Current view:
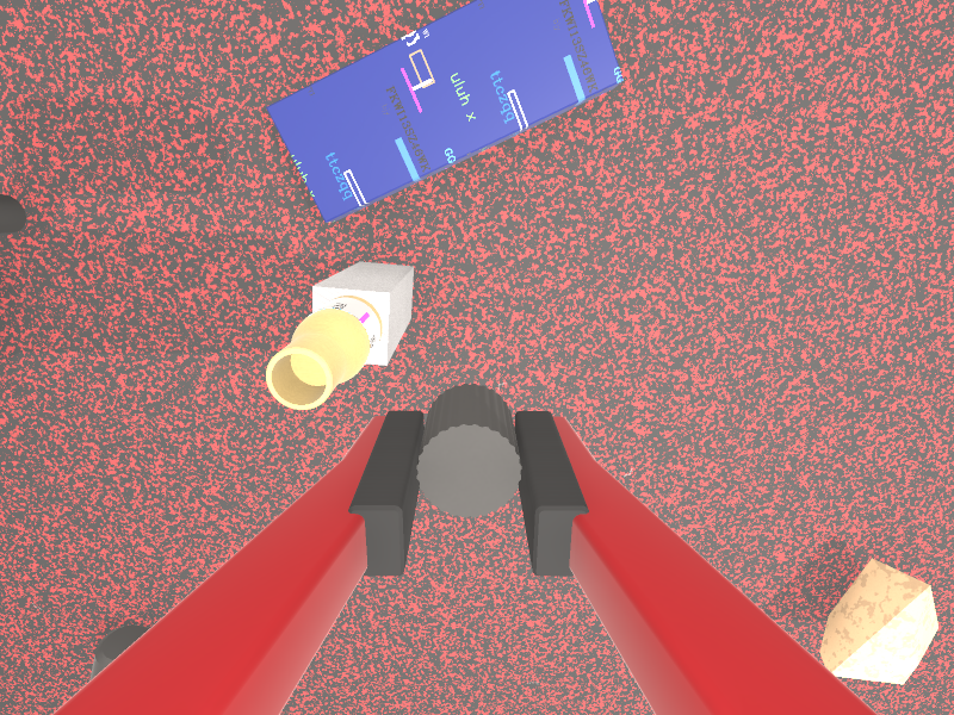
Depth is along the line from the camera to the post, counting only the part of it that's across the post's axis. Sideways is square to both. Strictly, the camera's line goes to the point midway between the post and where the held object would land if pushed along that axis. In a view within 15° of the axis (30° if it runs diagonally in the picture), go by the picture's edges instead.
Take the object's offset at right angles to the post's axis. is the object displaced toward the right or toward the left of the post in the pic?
toward the right
